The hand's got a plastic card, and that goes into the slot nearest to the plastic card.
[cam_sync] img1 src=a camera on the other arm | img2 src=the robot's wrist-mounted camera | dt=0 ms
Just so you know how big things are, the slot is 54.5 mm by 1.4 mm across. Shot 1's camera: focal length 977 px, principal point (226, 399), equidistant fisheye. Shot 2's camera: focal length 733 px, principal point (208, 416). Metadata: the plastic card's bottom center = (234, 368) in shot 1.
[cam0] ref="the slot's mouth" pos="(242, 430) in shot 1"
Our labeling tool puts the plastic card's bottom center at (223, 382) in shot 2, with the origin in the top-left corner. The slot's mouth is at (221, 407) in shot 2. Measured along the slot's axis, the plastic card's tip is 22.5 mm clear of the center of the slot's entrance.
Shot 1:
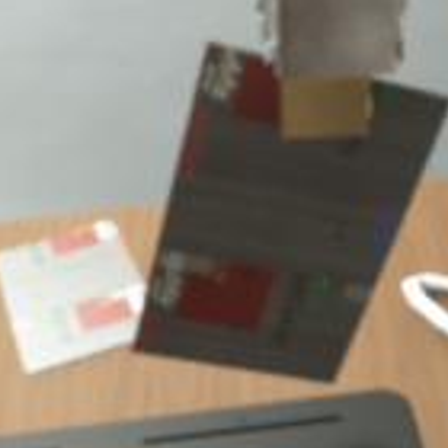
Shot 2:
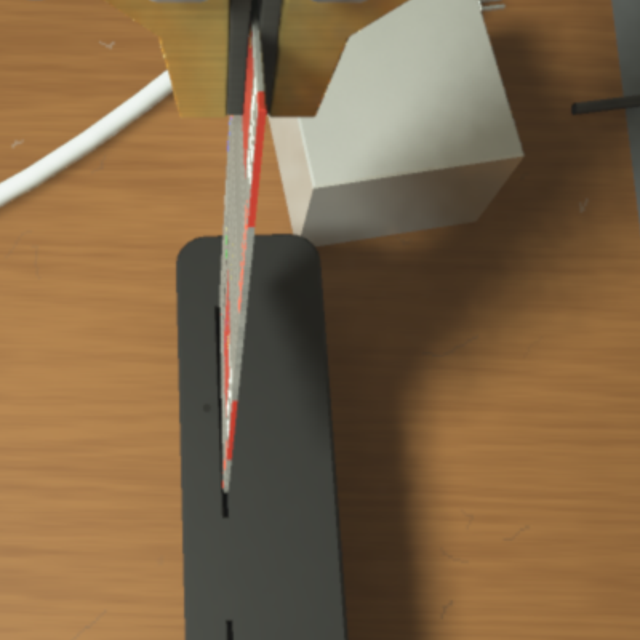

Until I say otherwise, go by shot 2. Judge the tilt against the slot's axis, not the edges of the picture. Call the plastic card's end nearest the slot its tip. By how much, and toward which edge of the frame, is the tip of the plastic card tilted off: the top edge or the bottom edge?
20° toward the bottom edge
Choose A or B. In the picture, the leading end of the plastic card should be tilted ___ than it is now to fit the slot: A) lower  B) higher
B
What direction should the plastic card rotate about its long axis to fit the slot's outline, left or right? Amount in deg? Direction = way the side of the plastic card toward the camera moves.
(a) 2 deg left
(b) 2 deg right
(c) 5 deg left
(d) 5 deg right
b
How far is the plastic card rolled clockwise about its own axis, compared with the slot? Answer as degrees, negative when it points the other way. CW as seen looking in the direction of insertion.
+2
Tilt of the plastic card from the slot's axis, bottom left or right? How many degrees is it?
1 deg left
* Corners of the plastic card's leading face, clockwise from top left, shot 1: (136, 351), (328, 382), (328, 384), (136, 353)
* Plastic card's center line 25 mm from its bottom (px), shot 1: (259, 293)
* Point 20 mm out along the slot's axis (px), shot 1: (234, 375)
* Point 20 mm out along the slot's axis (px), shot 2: (223, 386)
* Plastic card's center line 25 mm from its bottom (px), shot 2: (229, 307)
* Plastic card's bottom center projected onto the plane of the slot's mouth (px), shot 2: (221, 407)
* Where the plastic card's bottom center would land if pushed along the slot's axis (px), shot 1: (242, 429)
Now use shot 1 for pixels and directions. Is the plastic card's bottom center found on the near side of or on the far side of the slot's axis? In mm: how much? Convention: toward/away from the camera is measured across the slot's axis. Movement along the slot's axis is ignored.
0.0 mm
